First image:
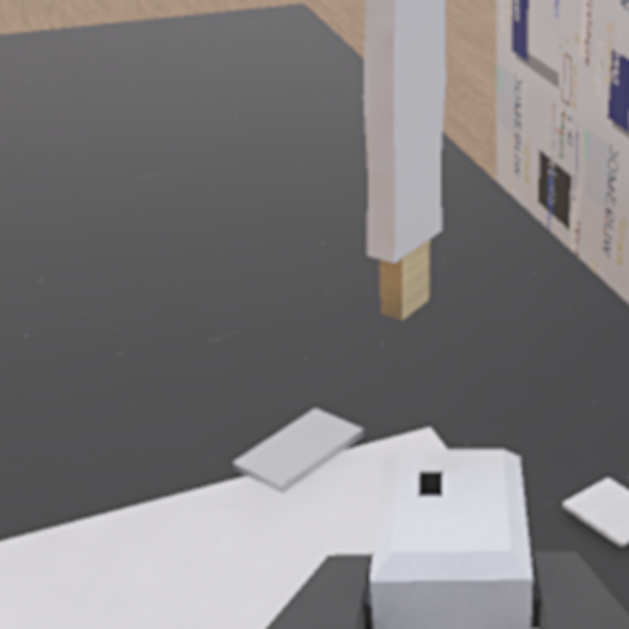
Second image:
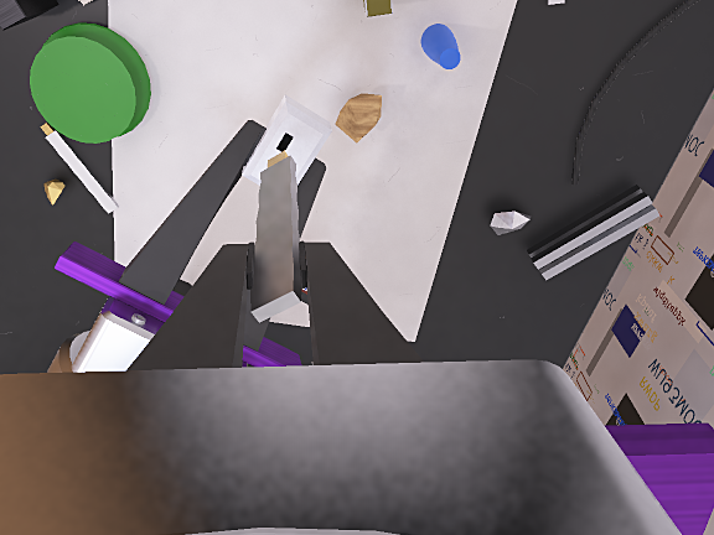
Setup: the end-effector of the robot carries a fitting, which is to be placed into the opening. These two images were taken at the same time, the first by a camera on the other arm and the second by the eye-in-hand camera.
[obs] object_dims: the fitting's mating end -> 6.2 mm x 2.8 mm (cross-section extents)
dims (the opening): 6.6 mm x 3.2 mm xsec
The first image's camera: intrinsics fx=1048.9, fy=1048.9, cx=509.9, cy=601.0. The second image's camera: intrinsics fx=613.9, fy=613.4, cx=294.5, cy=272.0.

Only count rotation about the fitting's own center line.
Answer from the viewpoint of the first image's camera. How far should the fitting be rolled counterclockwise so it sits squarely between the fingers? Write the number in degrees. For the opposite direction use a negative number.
-30
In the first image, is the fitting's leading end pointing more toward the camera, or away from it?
Away
